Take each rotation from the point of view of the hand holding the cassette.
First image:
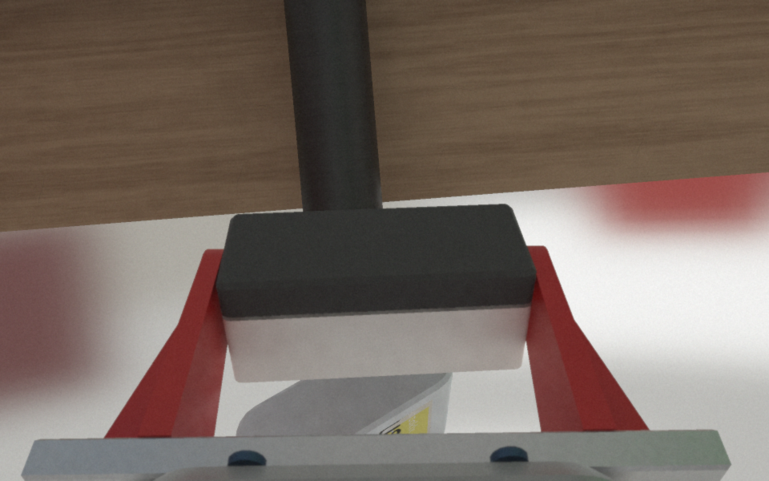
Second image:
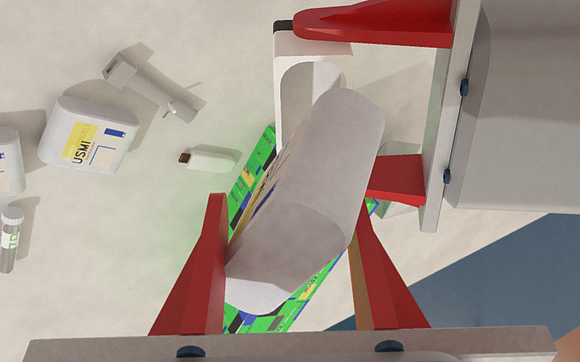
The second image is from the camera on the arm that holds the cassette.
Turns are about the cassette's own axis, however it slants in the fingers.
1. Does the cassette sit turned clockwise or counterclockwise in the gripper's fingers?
clockwise
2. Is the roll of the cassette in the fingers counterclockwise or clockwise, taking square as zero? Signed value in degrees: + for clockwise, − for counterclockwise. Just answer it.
28
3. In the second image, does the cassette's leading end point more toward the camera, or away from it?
away
